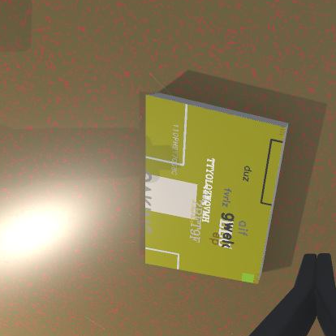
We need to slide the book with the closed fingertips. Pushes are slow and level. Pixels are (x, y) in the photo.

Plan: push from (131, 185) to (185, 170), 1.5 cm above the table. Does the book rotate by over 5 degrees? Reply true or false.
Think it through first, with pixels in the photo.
In the photo, it goes mostly right.
The center of mass is at (212, 197).
The push's line passes above the center of mass.
Pushing right, above the center of mass, turns it clockwise.
Answer: true
